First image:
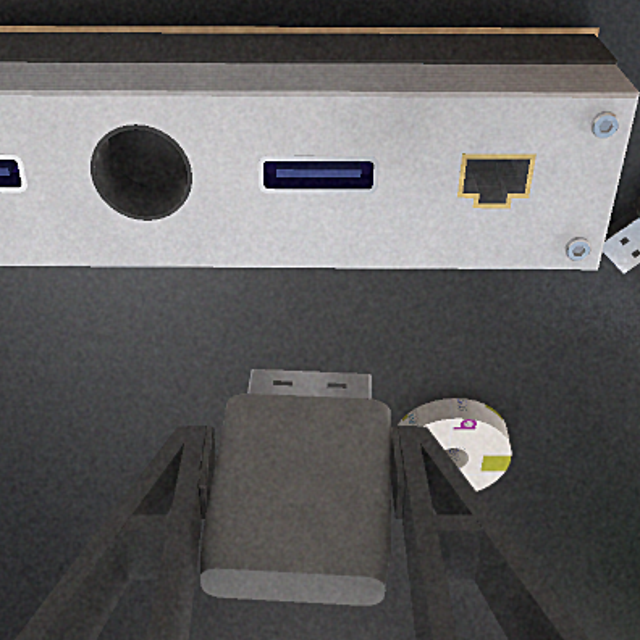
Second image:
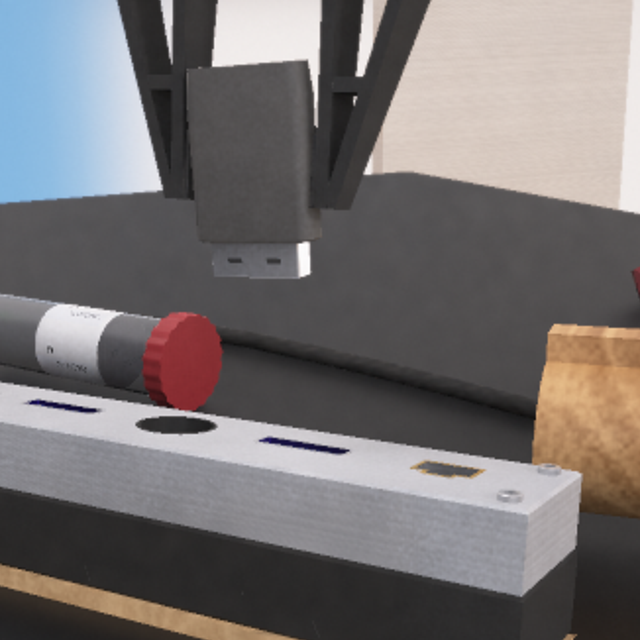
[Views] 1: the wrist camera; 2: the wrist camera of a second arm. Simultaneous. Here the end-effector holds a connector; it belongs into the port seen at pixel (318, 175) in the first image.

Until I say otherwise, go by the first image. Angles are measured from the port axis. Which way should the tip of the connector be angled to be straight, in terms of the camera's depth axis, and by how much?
Away from the camera, 6.6°
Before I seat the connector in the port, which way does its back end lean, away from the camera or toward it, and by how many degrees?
Away from the camera, by 6.6 degrees.
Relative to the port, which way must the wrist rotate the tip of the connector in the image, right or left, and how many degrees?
Left, 3.3 degrees
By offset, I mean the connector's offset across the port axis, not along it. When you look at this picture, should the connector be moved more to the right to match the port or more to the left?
right
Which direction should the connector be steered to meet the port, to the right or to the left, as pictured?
It should be steered to the right.
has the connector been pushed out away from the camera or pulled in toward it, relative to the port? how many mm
pushed out away from the camera, 20.2 mm
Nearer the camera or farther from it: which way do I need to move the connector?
Nearer the camera.
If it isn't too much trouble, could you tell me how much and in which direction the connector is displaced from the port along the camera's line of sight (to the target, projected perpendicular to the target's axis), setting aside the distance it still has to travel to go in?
20.2 mm away from the camera
